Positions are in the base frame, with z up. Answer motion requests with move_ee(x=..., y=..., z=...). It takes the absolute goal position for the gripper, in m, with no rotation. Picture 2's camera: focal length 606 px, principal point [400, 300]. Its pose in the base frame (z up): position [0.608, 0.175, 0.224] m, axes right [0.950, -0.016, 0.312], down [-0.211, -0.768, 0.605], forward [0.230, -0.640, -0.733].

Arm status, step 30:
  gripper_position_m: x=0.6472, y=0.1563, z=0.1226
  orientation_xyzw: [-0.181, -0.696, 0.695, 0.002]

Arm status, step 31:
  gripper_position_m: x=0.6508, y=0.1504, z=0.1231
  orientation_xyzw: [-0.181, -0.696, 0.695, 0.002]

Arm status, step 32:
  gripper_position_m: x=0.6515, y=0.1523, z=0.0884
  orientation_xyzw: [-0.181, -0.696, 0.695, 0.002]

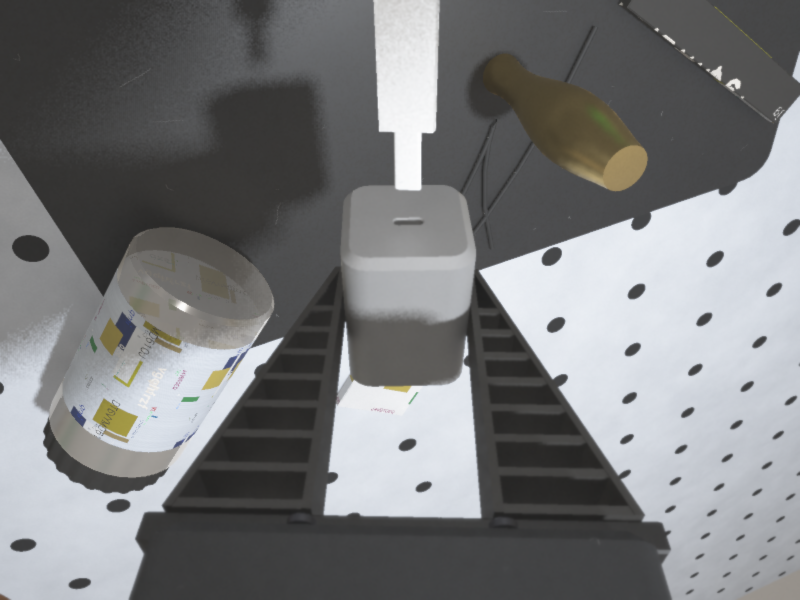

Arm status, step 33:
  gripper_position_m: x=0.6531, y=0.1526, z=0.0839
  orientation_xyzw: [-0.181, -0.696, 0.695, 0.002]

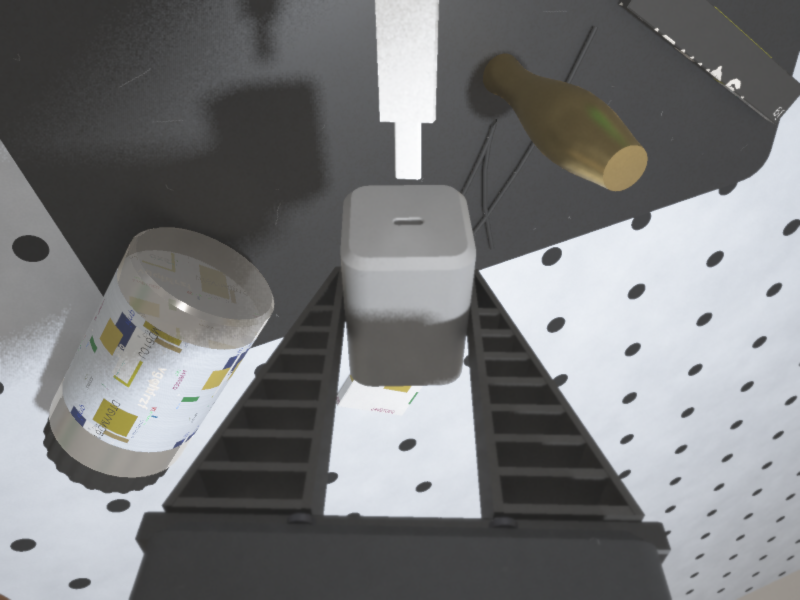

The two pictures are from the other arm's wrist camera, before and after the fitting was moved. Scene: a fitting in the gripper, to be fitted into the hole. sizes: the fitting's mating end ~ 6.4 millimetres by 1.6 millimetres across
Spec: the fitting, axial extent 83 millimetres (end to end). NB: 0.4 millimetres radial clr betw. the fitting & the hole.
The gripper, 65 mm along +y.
move_ee(x=0.6531, y=0.2176, z=0.0839)
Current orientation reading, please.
[-0.181, -0.696, 0.695, 0.002]
